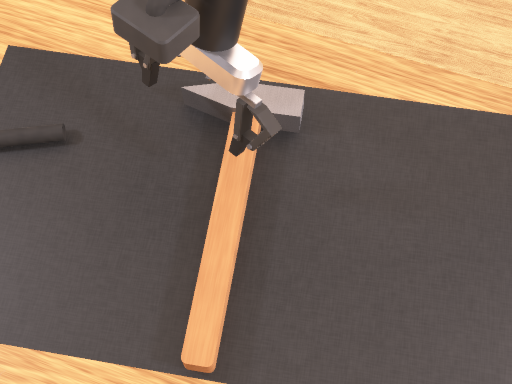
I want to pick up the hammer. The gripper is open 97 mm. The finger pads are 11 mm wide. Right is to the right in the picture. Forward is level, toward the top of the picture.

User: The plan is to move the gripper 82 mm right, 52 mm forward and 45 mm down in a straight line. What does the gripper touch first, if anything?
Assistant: Nothing
